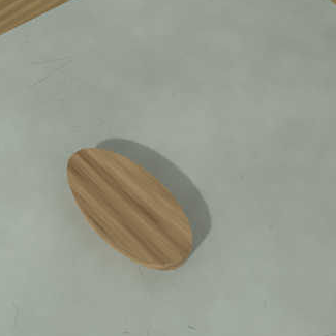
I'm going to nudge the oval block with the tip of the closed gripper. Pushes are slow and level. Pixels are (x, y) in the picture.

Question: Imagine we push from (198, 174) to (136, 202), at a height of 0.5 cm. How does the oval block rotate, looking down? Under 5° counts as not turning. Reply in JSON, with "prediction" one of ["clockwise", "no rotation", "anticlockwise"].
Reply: {"prediction": "no rotation"}
